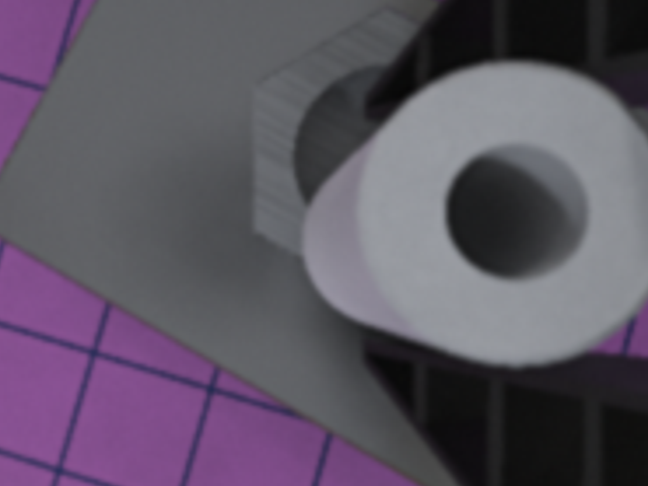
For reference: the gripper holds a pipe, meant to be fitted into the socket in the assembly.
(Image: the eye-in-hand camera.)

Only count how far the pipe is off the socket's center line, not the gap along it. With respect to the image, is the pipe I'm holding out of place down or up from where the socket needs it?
down

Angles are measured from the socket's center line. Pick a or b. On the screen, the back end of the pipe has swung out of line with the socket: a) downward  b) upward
b

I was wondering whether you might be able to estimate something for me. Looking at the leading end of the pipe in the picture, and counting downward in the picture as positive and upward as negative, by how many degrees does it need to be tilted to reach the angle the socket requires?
-3°

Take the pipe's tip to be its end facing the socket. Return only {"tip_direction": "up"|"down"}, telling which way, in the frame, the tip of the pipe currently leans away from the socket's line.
{"tip_direction": "down"}
